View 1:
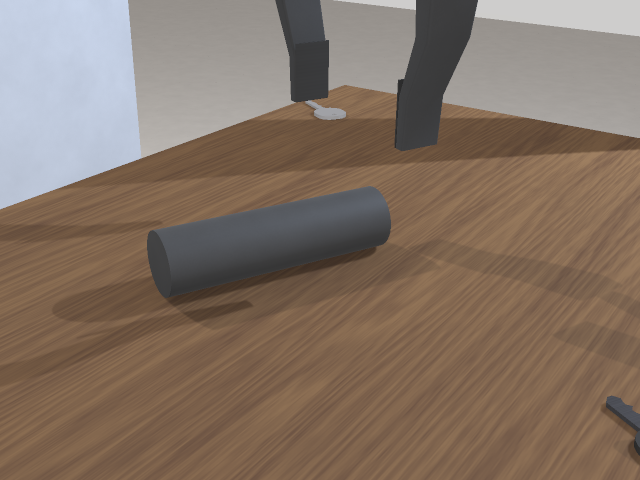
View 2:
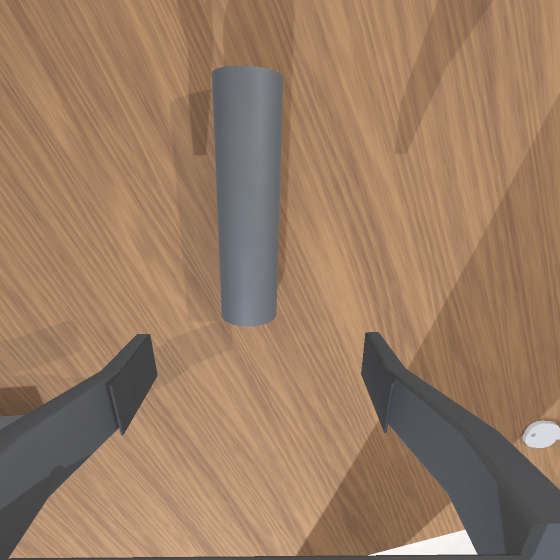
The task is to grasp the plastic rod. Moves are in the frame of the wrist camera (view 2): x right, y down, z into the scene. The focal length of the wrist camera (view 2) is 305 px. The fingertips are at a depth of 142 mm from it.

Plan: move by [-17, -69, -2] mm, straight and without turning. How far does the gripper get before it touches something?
All the way

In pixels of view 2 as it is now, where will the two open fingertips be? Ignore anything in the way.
[116, 206] and [328, 205]

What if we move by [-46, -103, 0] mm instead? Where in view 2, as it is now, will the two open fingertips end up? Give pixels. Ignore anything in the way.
[54, 132] and [263, 131]

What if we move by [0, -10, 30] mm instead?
[176, 324] and [348, 322]

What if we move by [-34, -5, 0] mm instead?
[80, 343] and [288, 341]

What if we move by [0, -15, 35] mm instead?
[179, 315] and [346, 313]

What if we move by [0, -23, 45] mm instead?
[184, 299] and [343, 298]

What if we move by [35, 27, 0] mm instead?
[230, 414] and [439, 412]

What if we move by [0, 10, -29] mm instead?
[122, 400] and [383, 398]
